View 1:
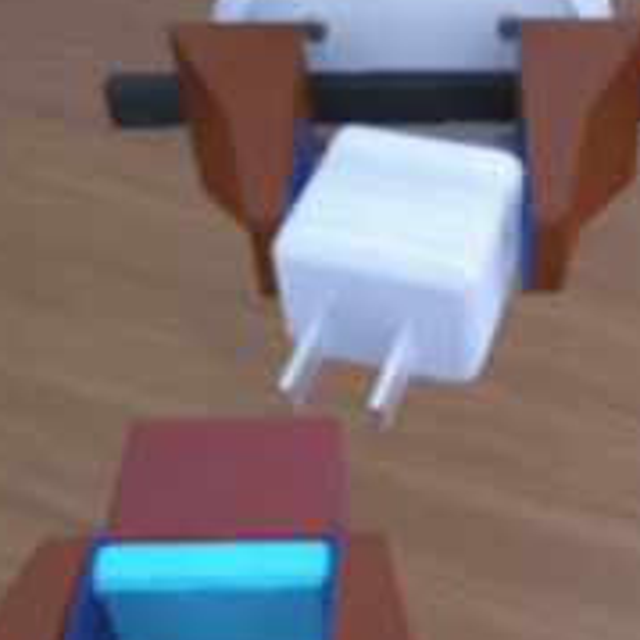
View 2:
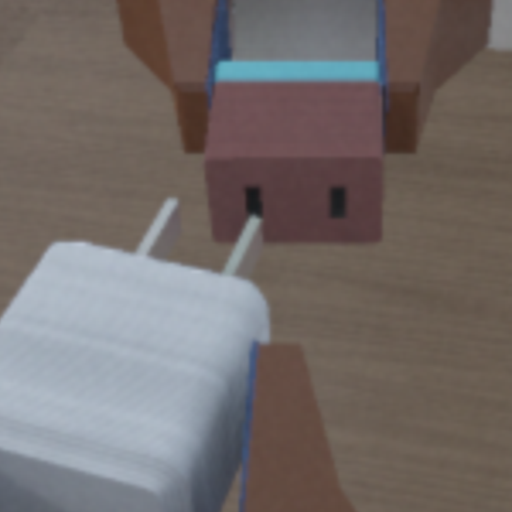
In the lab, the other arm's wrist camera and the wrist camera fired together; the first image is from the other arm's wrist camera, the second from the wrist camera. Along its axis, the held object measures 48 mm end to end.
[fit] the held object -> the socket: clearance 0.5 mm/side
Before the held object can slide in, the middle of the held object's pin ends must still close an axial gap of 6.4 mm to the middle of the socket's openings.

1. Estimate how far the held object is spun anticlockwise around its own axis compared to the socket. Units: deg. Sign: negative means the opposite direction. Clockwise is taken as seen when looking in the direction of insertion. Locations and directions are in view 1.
-1
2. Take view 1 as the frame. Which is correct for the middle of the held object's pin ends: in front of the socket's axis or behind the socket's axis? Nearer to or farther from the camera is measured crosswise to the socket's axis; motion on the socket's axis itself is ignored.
In front
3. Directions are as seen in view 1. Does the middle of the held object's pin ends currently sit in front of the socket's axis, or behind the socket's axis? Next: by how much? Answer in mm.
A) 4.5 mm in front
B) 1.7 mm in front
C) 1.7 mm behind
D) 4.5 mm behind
A
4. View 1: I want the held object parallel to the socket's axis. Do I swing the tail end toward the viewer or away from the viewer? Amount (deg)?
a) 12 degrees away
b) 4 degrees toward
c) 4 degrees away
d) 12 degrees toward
c
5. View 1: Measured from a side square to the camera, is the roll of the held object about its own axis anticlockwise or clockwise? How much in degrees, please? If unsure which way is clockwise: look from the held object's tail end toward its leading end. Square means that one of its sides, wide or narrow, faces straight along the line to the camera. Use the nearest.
21 degrees clockwise
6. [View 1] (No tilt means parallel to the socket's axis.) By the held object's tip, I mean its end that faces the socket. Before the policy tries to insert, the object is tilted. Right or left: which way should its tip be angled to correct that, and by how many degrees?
Right, 16 degrees
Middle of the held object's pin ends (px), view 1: (331, 411)
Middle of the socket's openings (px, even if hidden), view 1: (244, 462)
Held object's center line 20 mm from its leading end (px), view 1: (379, 307)
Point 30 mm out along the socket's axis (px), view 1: (267, 301)
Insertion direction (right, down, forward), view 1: [0.03, 0.73, -0.68]
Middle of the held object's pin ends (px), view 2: (216, 222)
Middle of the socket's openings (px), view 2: (295, 202)
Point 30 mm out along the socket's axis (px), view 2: (288, 364)
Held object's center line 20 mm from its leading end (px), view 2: (161, 325)
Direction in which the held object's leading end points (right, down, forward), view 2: [0.27, -0.64, 0.72]
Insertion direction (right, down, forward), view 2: [-0.02, -0.68, 0.73]
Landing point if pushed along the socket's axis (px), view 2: (220, 191)
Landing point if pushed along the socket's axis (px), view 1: (328, 449)
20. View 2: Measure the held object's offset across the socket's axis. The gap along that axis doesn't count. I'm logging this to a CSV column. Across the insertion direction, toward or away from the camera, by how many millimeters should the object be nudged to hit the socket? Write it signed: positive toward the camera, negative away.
-1.2
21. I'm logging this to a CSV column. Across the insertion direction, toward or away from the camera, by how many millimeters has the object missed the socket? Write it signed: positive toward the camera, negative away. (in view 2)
1.2
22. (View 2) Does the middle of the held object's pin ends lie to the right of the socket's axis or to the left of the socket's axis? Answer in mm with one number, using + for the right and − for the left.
-11.4
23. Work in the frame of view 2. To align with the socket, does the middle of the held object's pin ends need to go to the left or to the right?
Right
